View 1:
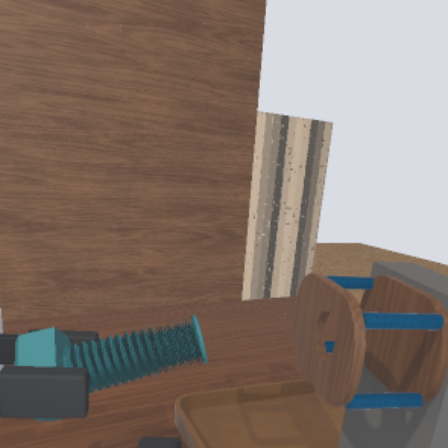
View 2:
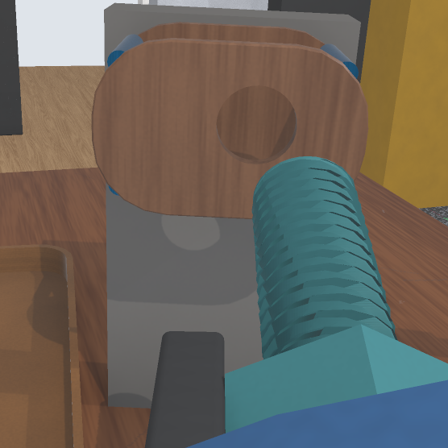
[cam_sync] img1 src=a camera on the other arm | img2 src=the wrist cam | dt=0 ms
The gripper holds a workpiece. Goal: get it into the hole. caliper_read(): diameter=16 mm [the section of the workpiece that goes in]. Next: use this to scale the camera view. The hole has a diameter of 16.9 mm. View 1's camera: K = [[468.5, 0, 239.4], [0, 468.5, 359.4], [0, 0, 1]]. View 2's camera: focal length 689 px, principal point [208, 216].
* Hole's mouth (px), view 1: [325, 335]
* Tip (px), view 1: [201, 339]
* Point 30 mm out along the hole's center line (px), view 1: [238, 334]
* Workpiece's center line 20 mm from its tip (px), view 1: [138, 355]
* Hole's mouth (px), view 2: [256, 125]
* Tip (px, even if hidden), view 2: [303, 197]
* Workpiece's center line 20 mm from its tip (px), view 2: [318, 287]
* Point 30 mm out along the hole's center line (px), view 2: [265, 171]
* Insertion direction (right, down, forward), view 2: [0.01, -0.38, 0.93]
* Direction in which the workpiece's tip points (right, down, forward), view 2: [0.01, -0.60, 0.80]
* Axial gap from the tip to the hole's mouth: 0.042 m
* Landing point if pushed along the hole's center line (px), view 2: [280, 126]
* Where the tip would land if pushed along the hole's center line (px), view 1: [330, 339]

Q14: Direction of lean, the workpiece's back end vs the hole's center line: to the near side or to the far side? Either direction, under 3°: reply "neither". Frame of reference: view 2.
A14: Far side

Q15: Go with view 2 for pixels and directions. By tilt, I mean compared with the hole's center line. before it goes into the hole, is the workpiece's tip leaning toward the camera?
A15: yes

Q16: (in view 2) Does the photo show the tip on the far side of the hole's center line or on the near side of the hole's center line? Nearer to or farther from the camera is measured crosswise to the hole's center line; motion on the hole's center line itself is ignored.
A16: Far side

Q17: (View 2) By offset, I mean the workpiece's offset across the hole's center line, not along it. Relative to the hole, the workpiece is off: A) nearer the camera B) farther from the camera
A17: B

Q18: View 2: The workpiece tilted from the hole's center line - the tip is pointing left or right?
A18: Right

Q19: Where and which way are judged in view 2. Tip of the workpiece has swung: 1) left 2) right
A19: 2

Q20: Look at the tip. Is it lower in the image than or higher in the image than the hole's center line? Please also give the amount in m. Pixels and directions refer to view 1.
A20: Lower, 0.002 m

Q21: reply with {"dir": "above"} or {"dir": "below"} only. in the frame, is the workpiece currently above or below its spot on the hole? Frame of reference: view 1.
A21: {"dir": "below"}
